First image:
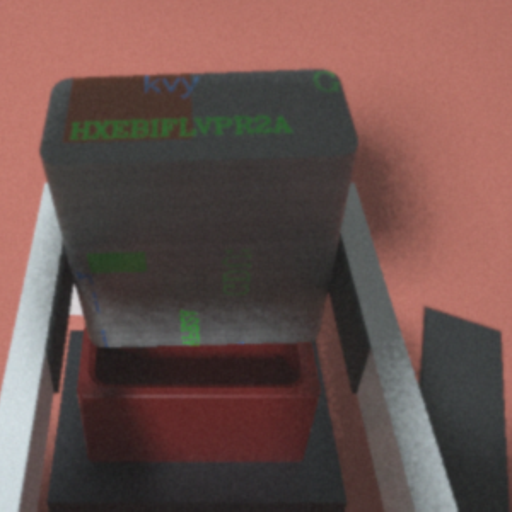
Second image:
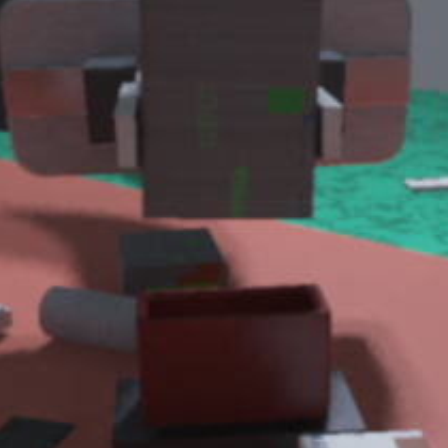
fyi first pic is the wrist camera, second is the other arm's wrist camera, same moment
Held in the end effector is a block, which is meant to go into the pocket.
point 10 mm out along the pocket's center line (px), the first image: (198, 312)
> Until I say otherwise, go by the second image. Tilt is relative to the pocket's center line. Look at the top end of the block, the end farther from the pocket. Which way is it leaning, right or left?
Right
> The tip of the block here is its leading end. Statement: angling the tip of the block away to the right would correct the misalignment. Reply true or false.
true
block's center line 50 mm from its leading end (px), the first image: (196, 117)
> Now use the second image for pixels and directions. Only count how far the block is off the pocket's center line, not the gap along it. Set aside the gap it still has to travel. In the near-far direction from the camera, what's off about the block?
It's too far from the camera.
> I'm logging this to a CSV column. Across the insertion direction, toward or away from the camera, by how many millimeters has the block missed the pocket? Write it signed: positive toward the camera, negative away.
-4
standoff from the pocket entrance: 21 mm
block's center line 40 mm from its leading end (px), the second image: (229, 41)
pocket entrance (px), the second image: (231, 301)
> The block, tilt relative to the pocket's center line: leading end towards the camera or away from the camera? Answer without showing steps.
towards
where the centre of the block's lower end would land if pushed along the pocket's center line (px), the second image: (228, 295)
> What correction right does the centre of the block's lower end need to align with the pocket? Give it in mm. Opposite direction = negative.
1
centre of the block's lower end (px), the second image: (226, 213)
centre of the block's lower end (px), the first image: (202, 300)
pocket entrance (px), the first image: (197, 340)
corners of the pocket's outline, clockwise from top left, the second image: (147, 294), (309, 286), (319, 309), (147, 317)
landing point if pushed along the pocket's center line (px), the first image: (199, 362)
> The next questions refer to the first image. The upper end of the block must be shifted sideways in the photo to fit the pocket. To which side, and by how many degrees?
Right, 2°
